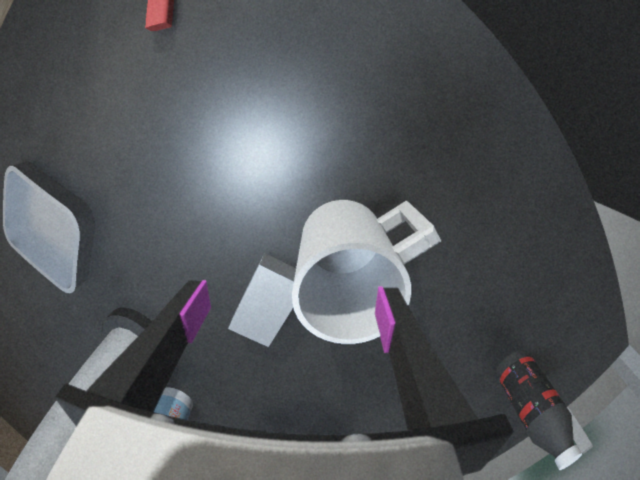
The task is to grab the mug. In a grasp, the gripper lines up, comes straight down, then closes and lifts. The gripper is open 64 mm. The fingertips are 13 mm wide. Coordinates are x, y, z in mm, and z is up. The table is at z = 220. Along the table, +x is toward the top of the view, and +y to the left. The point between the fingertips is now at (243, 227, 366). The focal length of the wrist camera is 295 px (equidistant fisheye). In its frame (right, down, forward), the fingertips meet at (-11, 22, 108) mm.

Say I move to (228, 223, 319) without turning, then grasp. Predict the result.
The fingers miss it, and close on air.

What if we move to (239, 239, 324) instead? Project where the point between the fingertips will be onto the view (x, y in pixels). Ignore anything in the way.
(275, 258)

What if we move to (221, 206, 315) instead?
(338, 281)
